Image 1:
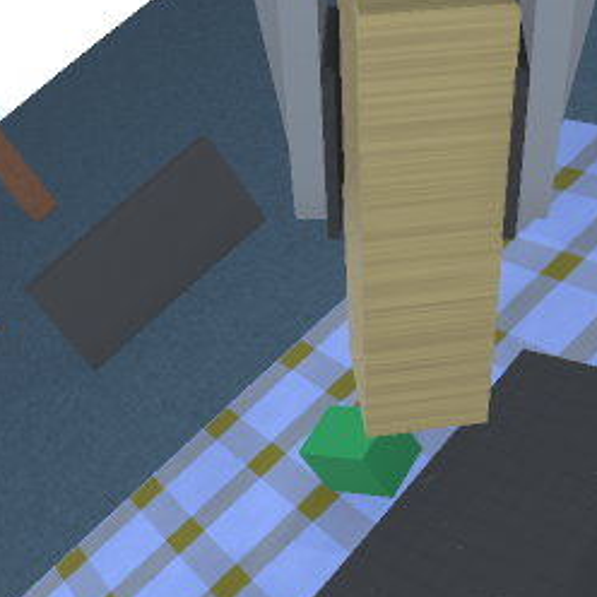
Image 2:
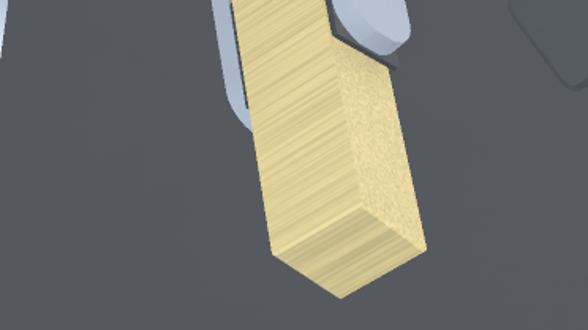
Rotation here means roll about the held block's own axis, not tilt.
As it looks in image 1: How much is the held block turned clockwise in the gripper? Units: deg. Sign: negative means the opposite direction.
-9.4
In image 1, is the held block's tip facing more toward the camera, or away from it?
away
